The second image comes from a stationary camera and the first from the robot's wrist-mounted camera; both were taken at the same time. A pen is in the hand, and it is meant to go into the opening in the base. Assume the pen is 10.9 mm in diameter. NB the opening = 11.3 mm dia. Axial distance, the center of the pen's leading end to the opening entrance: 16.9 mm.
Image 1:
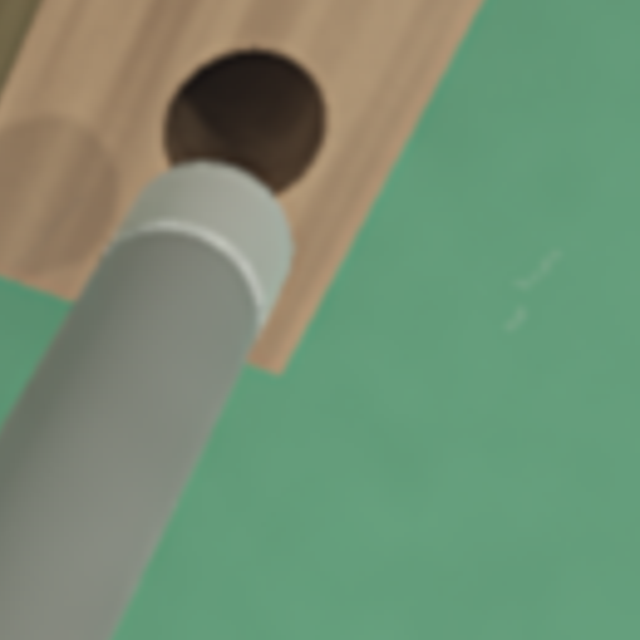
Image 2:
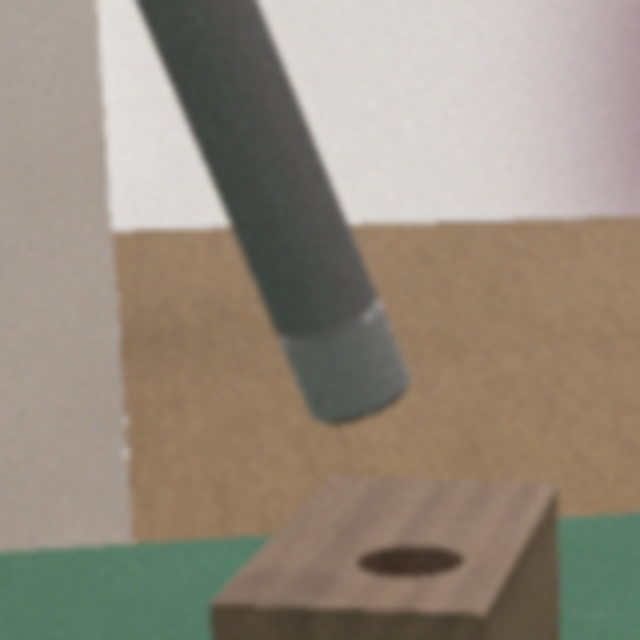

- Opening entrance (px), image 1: [244, 128]
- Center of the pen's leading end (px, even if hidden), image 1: [211, 237]
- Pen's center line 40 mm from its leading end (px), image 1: [32, 571]
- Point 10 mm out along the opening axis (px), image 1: [263, 191]
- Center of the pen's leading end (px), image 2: [364, 405]
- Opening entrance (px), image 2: [410, 561]
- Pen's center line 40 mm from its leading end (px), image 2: [208, 29]
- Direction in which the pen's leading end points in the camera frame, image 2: [0.31, 0.87, 0.39]
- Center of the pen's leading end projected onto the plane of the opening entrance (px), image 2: [369, 563]
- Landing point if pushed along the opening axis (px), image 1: [184, 127]
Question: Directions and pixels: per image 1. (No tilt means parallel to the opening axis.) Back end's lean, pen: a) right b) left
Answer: b
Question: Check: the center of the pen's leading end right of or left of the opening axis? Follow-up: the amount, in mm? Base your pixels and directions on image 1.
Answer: Left, 3.9 mm
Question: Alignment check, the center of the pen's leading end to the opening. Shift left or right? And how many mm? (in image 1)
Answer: Right, 3.9 mm
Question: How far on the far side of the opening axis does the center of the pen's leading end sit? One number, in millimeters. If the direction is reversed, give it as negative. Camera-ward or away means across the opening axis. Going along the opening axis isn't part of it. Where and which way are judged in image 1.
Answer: -1.5
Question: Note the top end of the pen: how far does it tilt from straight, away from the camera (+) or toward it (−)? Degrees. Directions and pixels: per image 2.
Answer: -5°
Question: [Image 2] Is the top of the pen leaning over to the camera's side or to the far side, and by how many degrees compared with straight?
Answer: To the camera's side, 5 degrees.
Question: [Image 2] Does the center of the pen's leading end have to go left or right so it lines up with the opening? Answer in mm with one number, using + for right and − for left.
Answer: 4.1
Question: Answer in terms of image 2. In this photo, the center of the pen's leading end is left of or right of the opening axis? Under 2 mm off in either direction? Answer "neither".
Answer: Left
